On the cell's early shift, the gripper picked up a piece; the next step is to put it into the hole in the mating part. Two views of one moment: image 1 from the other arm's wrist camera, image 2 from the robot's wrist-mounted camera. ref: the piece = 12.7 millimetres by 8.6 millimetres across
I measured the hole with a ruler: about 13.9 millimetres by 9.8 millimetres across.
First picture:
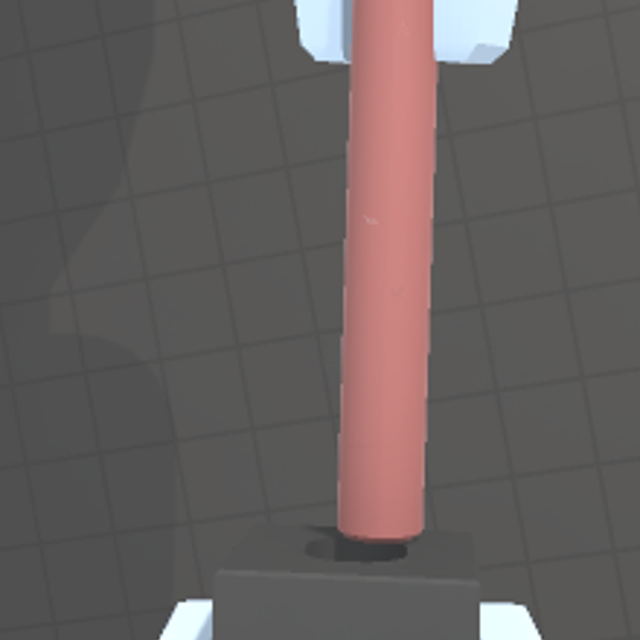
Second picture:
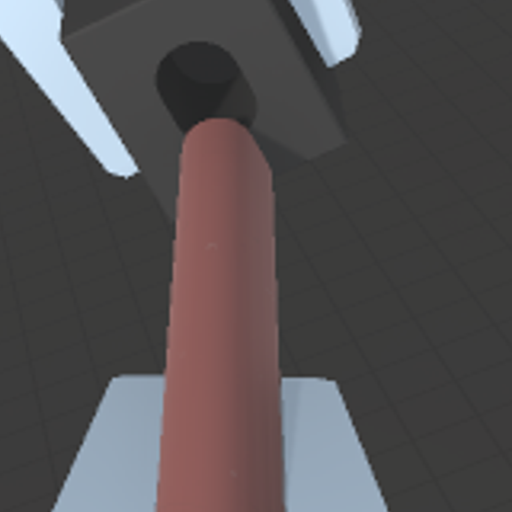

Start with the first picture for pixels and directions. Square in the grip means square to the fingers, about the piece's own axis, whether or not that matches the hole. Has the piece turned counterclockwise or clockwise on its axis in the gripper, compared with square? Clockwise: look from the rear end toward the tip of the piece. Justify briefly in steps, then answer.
Across its tip, its midline runs from (344, 528) to (416, 530)
Square in the fingers, that would run from (349, 524) to (411, 534)
So it's rolled about 29° counterclockwise
Answer: counterclockwise
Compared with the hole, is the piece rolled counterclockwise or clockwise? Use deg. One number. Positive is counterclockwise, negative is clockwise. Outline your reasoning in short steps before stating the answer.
Across its tip, its midline runs from (344, 528) to (416, 530)
Matched to the hole, that would run from (344, 527) to (416, 531)
So it's rolled about 1° counterclockwise
Answer: 1
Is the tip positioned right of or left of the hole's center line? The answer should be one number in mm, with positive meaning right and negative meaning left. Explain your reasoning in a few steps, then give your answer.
Tip at (380, 529), hole at (356, 549)
Gap along the axis ≈ 0.6 mm
Pushed straight in, it lands at (379, 535)
Its miss has a component of 23.3 px right
Scale that way ≈ 10.11 px/mm
Offset = 23.3 / 10.11 = 2.3 mm
Answer: 2.3
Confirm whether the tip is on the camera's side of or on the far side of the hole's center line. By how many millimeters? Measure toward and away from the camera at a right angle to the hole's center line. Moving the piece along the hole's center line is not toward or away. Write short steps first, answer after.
The first picture: tip at (380, 529), hole at (356, 549)
The second picture: tip at (227, 163), hole at (206, 93)
Let g be the gap along the axis, d the offset away from the first picture's camera, and s the offset to the right in the first picture
s ≈ 2.3 mm
In the first picture it looks 2.1 mm out along the axis: 0.99 g + 0.17 d = 2.1
In the second picture it looks 8.2 mm out along the axis: 0.46 g + 0.79 d + 0.41 s = 8.2
Solving: g = 0.6 mm, d = 8.8 mm
Answer: far side, 8.8 mm
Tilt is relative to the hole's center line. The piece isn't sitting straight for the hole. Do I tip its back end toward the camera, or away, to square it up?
Away
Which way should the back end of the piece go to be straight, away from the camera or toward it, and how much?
Away from the camera, 5 degrees.
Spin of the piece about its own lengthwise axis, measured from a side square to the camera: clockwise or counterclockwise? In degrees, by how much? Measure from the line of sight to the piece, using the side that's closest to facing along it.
clockwise, 1°
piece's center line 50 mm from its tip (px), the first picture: (395, 35)
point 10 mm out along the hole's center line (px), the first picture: (359, 445)
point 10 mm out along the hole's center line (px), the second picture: (208, 135)
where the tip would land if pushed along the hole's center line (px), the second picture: (227, 160)
